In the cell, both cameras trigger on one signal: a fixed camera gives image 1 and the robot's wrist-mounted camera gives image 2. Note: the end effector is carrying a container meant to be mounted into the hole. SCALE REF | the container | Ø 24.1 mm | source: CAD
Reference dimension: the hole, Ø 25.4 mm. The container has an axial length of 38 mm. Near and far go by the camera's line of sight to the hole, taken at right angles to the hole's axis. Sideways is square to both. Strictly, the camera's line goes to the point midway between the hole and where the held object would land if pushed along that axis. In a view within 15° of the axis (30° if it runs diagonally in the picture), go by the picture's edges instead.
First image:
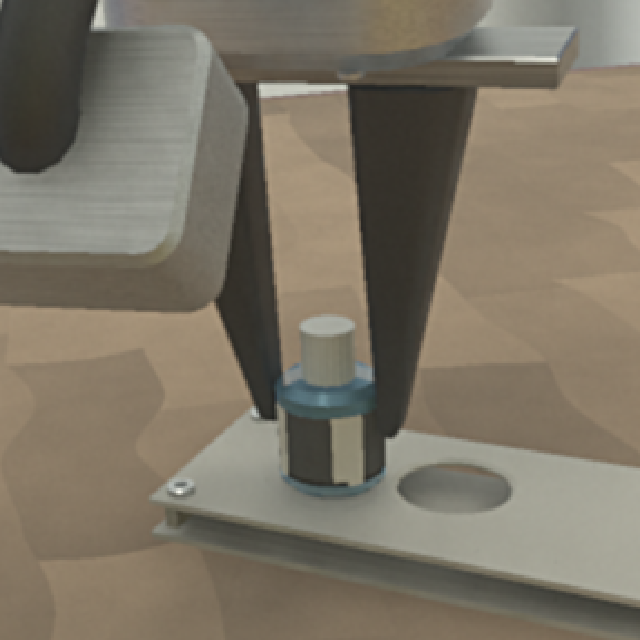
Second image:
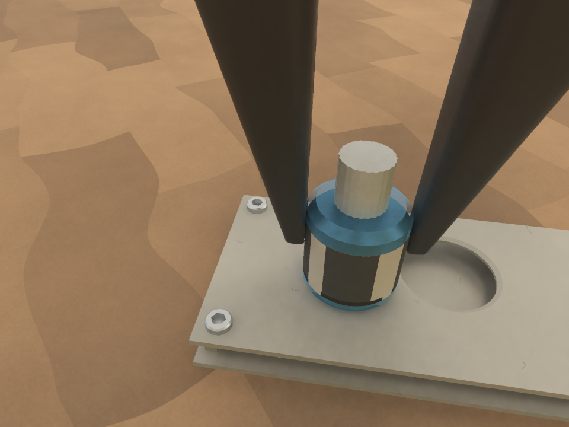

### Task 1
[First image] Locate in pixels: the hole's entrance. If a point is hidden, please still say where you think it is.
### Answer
(453, 484)

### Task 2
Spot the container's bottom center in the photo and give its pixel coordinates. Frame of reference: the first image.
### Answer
(333, 477)

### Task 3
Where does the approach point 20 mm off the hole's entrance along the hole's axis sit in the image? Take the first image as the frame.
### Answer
(453, 403)

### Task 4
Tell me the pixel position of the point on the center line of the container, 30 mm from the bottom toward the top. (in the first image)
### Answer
(328, 357)

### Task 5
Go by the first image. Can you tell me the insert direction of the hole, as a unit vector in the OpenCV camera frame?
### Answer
[0.07, 0.95, 0.31]

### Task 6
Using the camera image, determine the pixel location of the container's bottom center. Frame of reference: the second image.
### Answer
(349, 277)

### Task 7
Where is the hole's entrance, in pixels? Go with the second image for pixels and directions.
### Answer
(447, 270)

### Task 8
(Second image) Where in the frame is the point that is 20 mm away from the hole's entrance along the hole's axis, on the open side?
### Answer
(468, 212)

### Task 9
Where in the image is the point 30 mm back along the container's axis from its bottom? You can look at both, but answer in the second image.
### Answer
(363, 185)

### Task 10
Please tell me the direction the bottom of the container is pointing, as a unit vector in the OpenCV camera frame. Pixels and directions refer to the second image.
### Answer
[-0.02, 0.77, 0.64]

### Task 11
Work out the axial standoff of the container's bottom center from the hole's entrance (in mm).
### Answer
0 mm

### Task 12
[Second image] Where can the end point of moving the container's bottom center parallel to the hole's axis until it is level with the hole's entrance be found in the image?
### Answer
(348, 279)

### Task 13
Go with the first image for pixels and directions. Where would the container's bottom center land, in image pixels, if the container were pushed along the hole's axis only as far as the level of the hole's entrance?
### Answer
(333, 478)

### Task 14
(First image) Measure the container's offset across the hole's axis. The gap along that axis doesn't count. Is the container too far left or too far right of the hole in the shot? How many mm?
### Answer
Left, 27 mm

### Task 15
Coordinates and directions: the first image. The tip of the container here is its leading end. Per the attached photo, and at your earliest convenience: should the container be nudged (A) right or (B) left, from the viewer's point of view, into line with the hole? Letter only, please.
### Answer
A

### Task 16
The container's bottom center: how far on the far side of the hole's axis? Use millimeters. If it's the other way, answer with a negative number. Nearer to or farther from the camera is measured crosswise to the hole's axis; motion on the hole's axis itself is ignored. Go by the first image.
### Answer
2

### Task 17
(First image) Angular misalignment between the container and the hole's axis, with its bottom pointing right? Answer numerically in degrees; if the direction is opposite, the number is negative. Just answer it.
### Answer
1

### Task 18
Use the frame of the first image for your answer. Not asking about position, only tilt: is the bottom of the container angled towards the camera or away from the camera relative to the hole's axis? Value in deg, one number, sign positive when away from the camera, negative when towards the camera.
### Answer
1

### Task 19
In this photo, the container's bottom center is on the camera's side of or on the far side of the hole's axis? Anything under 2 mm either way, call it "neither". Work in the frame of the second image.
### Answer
Camera's side

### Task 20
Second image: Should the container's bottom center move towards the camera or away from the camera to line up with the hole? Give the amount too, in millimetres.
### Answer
Away, 13 mm
